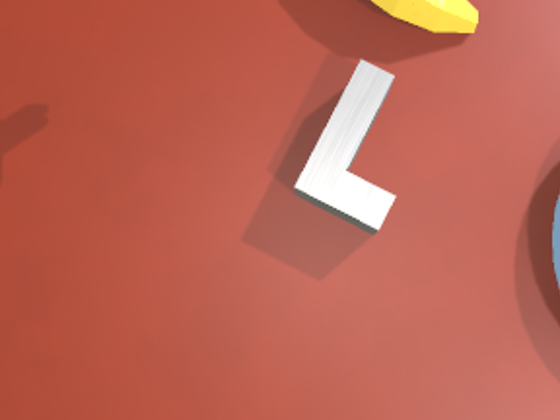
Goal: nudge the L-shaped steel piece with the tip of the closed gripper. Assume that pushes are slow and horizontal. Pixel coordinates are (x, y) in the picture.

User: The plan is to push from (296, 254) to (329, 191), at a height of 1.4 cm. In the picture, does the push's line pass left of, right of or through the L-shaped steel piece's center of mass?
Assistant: Through it

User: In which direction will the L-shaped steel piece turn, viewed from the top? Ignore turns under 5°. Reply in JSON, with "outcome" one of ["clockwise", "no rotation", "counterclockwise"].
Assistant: {"outcome": "no rotation"}
